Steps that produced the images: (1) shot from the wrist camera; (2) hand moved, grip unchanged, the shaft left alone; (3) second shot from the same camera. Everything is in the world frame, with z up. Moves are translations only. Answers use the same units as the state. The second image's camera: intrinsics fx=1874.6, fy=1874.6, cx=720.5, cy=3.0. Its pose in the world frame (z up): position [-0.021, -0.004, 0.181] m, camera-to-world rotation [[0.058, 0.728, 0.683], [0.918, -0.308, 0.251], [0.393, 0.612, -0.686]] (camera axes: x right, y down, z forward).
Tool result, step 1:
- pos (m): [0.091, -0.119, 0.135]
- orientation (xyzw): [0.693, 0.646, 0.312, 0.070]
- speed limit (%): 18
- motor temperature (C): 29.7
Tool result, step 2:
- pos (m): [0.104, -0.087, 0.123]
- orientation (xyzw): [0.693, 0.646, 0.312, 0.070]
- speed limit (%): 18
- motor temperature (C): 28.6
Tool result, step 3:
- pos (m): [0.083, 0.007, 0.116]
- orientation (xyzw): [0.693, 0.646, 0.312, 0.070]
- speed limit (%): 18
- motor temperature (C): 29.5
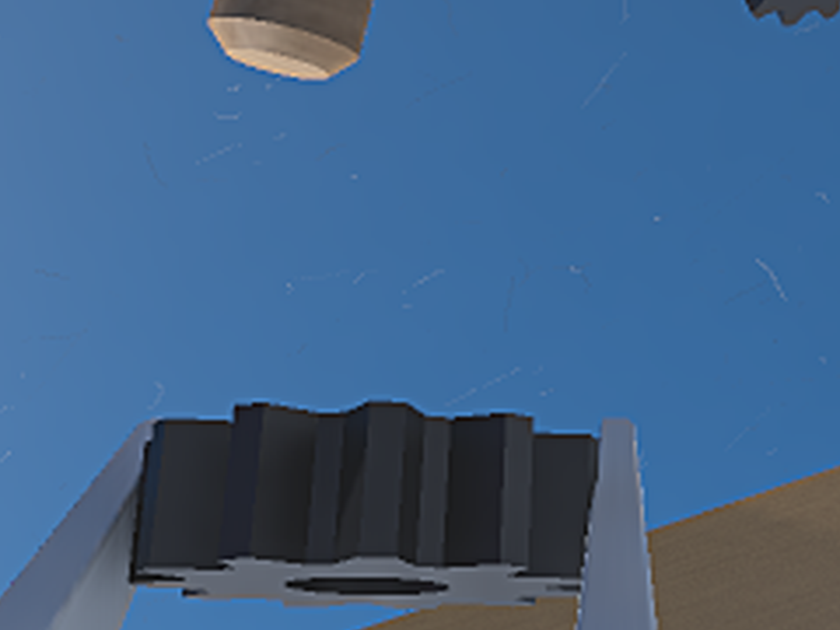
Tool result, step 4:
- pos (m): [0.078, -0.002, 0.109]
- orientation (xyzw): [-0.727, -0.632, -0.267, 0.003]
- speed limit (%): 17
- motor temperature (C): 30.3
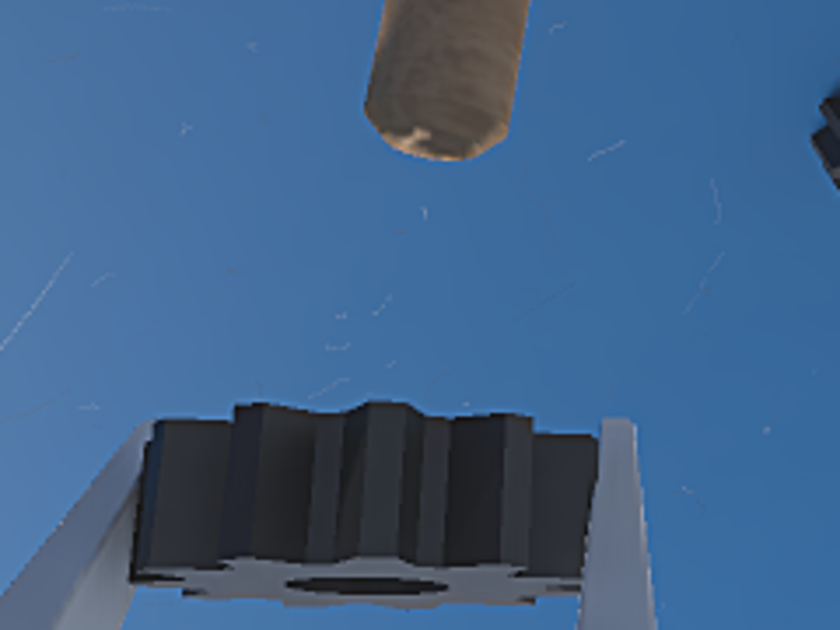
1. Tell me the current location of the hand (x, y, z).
[0.078, -0.002, 0.109]

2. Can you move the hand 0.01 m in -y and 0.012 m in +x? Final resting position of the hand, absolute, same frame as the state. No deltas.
[0.090, -0.012, 0.109]

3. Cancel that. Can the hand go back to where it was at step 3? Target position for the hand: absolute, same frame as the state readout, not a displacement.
[0.083, 0.007, 0.116]
